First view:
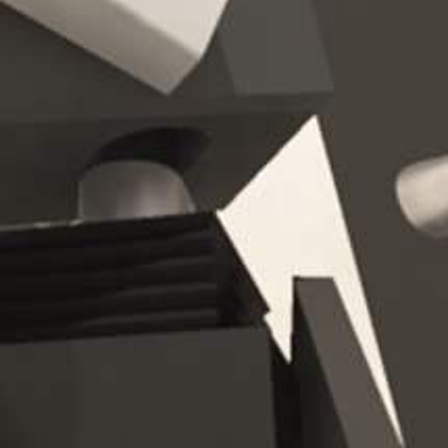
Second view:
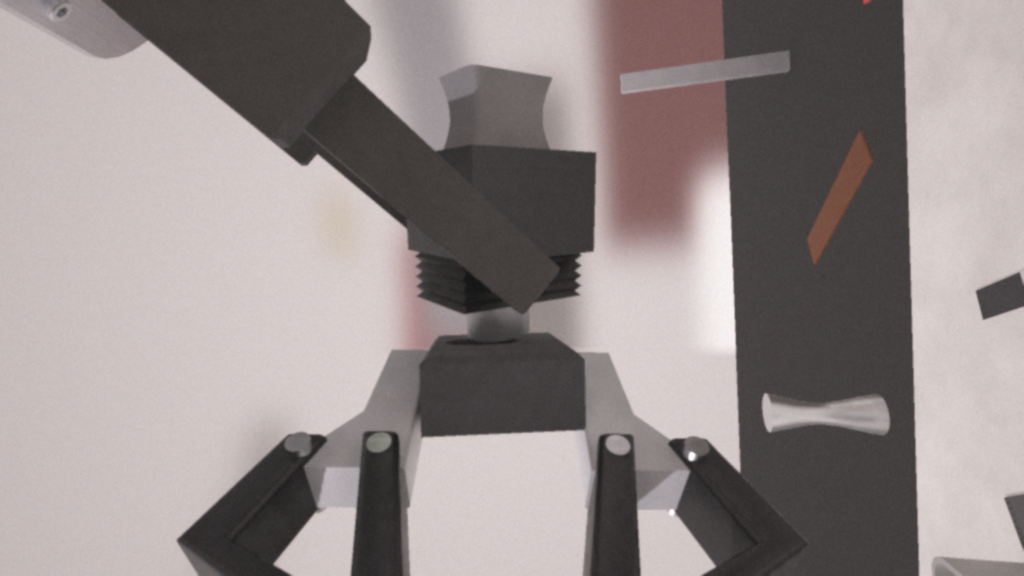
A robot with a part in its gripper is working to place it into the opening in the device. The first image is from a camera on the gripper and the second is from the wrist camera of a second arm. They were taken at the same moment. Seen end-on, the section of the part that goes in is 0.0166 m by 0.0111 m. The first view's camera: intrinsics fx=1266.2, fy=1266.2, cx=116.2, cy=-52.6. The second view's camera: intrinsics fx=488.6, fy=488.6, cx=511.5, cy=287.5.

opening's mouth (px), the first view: (144, 160)
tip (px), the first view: (136, 188)
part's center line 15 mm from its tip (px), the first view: (137, 325)
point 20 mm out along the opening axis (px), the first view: (178, 346)
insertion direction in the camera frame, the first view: [-0.16, -0.86, 0.49]
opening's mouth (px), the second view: (483, 341)
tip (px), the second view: (499, 334)
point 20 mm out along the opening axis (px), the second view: (481, 260)
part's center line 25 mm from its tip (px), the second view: (497, 232)
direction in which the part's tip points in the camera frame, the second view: [0.01, 0.98, 0.19]
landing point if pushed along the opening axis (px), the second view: (499, 340)
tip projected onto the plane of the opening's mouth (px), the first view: (134, 174)
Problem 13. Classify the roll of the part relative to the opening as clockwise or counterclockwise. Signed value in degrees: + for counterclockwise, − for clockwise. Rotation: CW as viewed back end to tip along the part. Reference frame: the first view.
30.4
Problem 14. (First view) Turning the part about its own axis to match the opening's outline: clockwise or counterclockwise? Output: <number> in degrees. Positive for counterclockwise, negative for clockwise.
-30.4
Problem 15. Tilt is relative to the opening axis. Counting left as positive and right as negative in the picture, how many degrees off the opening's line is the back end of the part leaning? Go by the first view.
9.1°
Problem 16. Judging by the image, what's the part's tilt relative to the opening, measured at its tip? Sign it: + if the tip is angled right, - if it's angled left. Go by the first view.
9.1°
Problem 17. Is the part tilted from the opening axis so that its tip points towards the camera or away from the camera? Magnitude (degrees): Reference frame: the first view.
3.4° away
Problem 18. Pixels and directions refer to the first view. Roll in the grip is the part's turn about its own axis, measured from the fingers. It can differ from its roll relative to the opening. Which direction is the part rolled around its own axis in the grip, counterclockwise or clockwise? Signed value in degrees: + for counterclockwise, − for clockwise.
15.8
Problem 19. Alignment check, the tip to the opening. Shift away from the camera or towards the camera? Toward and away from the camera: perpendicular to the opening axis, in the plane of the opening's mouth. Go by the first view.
towards
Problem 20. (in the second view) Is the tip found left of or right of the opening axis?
right
